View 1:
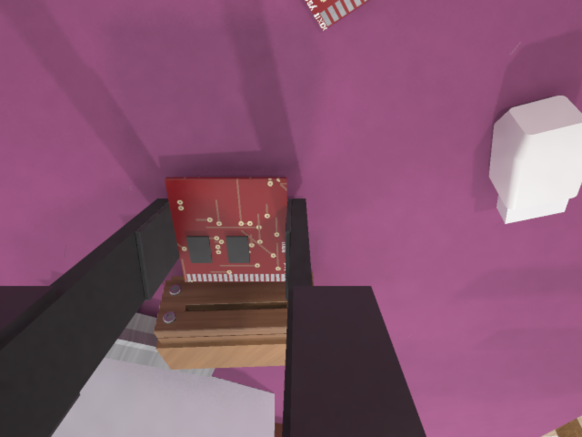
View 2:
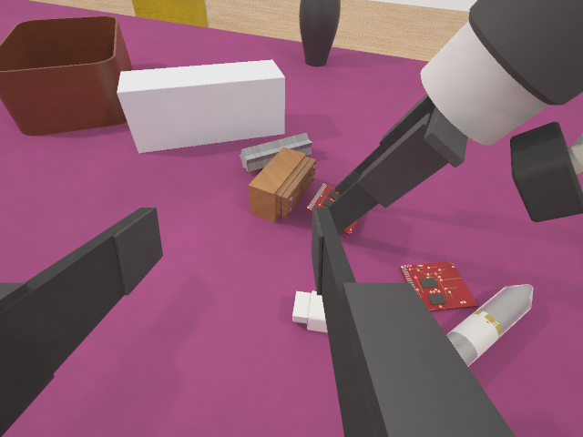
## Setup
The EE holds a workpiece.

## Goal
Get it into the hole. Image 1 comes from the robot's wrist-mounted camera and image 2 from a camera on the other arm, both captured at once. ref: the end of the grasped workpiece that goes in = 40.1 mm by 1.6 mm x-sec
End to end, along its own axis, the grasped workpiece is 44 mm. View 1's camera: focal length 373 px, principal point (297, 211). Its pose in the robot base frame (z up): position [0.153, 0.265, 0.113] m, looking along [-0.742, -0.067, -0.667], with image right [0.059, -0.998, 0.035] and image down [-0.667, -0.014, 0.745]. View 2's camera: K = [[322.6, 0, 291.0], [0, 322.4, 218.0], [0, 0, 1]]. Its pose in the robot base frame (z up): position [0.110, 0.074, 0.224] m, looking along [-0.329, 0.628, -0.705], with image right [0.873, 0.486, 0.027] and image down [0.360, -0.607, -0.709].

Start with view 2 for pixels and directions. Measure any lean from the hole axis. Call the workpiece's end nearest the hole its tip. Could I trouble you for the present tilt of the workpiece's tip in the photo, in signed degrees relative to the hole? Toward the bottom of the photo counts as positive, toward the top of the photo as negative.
-14°

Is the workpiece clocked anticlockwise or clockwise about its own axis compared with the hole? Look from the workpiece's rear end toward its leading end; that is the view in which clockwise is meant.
clockwise

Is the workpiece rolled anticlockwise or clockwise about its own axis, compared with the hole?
clockwise

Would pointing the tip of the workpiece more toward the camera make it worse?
Yes

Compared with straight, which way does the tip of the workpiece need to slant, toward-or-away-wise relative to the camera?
Away from the camera

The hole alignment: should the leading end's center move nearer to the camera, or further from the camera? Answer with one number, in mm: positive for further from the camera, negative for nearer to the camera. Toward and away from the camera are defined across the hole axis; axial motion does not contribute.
-1

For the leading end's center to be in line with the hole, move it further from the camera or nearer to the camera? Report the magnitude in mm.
1 mm nearer

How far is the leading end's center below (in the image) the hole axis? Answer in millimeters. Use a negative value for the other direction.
4

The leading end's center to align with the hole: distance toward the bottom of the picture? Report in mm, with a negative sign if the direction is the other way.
-4
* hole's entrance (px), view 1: (236, 306)
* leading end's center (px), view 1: (237, 280)
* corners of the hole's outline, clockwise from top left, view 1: (186, 304), (287, 301), (287, 307), (185, 311)
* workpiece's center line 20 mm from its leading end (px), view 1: (232, 238)
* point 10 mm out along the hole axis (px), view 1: (233, 294)
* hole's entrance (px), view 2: (302, 186)
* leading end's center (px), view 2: (315, 195)
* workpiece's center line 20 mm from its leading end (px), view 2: (334, 206)
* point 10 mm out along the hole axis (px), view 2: (312, 189)
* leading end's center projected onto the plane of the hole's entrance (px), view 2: (301, 190)
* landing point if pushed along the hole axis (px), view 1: (241, 298)

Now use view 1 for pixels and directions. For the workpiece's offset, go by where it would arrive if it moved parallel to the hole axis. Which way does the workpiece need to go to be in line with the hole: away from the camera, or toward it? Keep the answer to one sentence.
It needs to go toward the camera.
